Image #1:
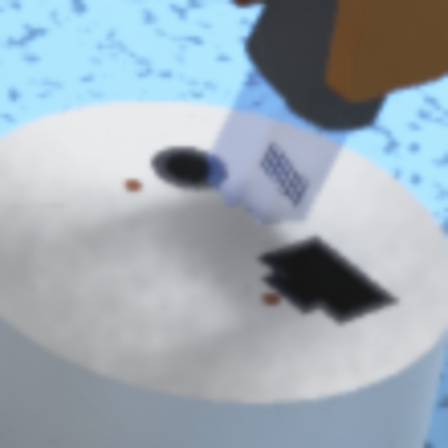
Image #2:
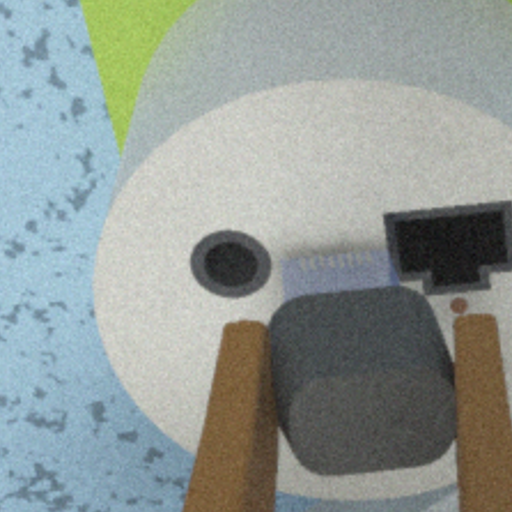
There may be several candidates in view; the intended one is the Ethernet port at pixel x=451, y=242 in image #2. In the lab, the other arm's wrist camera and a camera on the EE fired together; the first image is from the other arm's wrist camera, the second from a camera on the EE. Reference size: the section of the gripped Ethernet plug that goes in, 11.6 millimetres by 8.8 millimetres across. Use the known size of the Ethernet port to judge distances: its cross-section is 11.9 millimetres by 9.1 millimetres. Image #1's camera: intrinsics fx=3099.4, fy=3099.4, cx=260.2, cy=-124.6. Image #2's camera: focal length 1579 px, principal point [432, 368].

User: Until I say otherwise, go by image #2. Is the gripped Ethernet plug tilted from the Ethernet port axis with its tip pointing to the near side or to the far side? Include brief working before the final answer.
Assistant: Tip at [336, 282]
30 mm back along its center line: [370, 409]
If it were straight, that would be at [327, 465]
The difference has a component of 49.3 px to the near side
At about 8.32 px/mm, that's 49.3 / 8.32 = 5.9 mm
Its back end leans asin(5.9 / 30) = 11° that way, so its tip points to the far side
So: Far side
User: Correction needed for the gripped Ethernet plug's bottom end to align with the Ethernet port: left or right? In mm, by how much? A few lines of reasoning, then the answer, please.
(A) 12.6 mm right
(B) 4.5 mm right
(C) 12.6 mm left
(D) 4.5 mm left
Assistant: Tip at [336, 282], Ethernet port at [451, 242]
Gap along the axis ≈ 4.2 mm
Pushed straight in, it lands at [337, 260]
Its miss has a component of 114.8 px left
Scale that way ≈ 9.08 px/mm
Offset = 114.8 / 9.08 = 12.6 mm
So: A
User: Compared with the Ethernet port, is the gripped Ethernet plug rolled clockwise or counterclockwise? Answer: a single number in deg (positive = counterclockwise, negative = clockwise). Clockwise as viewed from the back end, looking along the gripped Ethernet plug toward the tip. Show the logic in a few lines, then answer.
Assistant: Across its tip, its midline runs from [282, 287] to [389, 276]
Matched to the Ethernet port, that would run from [283, 291] to [388, 272]
So it's rolled about 5° clockwise
So: -5
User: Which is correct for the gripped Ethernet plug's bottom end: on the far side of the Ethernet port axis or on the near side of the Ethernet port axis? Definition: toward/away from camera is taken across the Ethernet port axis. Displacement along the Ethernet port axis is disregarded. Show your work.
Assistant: Image #2: tip at [336, 282], Ethernet port at [451, 242]
Image #1: tip at [254, 191], Ethernet port at [327, 279]
Let g be the gap along the axis, d the offset away from image #2's camera, and s the offset to the right in image #2
s ≈ -12.6 mm
In image #2 it looks 3.5 mm out along the axis: 0.55 g + 0.84 d + 0.06 s = 3.5
In image #1 it looks 8.0 mm out along the axis: 0.83 g - 0.37 d - 0.42 s = 8.0
Solving: g = 4.3 mm, d = 2.3 mm
So: Far side
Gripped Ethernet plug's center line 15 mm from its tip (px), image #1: [307, 86]
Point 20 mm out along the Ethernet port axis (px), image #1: [359, 128]
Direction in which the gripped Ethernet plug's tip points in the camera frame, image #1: [-0.39, 0.81, 0.43]
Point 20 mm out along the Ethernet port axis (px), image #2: [458, 352]
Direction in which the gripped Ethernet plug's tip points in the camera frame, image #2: [-0.16, -0.43, 0.89]
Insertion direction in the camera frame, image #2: [-0.02, -0.61, 0.79]
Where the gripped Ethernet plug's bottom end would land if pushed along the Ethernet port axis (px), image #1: [248, 222]
